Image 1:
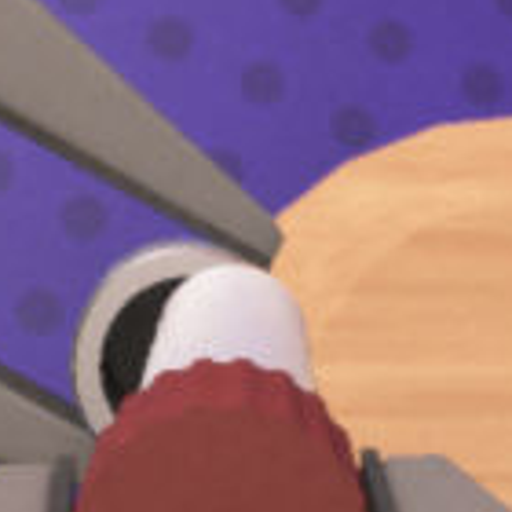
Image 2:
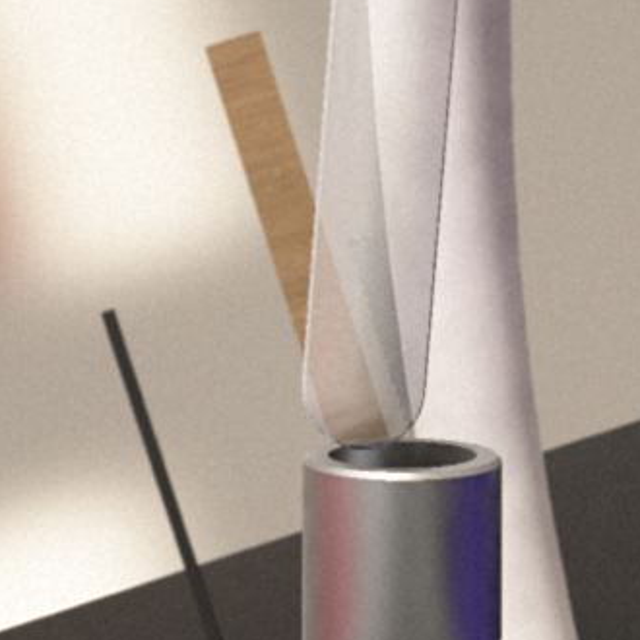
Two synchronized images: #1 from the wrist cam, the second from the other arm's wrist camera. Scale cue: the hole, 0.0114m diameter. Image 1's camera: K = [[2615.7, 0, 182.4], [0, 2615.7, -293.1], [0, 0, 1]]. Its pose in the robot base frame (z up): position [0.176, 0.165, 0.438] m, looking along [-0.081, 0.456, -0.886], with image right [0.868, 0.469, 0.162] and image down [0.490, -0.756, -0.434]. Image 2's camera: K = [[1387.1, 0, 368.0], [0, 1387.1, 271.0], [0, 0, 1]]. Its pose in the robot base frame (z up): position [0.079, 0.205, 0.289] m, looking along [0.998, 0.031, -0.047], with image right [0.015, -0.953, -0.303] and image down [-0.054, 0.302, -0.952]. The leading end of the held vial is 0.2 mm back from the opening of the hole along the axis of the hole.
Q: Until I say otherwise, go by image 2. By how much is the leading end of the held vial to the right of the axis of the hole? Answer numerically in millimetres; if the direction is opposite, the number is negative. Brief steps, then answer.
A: Tip at (359, 447), hole at (402, 454)
Gap along the axis ≈ 0.2 mm
Pushed straight in, it lands at (359, 450)
Its miss has a component of 43.1 px to the left
Scale that way ≈ 13.08 px/mm
Offset = 43.1 / 13.08 = 3.3 mm
=> -3.3
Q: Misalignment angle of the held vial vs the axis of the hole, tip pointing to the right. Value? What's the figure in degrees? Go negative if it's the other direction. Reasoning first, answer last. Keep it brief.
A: Tip at (359, 447)
30 mm back along its center line: (390, 57)
If it were straight, that would be at (359, 55)
The difference has a component of 31.5 px to the right
At about 13.18 px/mm, that's 31.5 / 13.18 = 2.4 mm
Its back end leans asin(2.4 / 30) = 5° that way, so its tip points to the left
=> -5
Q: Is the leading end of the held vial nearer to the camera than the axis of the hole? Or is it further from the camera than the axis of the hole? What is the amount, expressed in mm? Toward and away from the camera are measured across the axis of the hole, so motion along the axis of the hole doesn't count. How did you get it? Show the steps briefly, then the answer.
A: Tip at (359, 447), hole at (402, 454)
Gap along the axis ≈ 0.2 mm
Pushed straight in, it lands at (359, 450)
Its miss has a component of 3.8 px further from the camera
Scale that way ≈ 2.42 px/mm
Offset = 3.8 / 2.42 = 1.6 mm
=> further, 1.6 mm
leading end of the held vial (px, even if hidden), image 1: (233, 332)
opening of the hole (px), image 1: (187, 365)
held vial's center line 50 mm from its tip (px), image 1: (226, 466)
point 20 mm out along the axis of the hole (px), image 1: (191, 387)
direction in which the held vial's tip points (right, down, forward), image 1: [0.03, 0.12, 0.99]
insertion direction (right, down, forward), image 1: [-0.01, 0.18, 0.98]
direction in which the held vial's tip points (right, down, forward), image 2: [-0.08, 1.00, 0.05]
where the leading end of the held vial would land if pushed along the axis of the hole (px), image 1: (233, 332)
